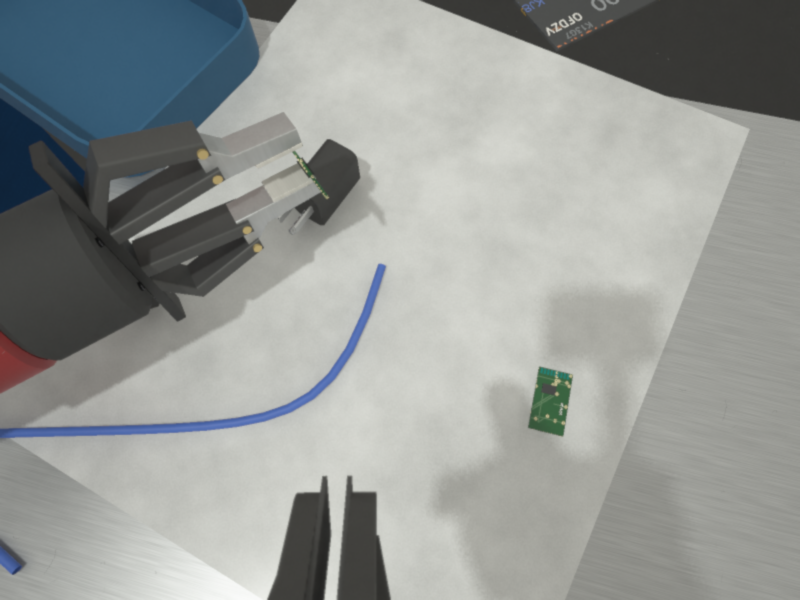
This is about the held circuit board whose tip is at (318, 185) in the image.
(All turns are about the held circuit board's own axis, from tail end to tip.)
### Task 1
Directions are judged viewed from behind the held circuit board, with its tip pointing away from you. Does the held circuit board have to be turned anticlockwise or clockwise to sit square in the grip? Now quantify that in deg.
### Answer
Anticlockwise, 11.5°
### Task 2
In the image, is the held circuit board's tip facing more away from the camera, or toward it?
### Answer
Toward
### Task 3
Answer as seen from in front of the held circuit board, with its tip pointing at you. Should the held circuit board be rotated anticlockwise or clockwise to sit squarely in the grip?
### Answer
Clockwise
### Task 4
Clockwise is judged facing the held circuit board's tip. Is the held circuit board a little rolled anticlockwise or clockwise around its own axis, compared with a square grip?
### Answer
Anticlockwise
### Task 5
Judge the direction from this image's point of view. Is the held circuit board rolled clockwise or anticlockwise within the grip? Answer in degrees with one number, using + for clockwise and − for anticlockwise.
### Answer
-11.5
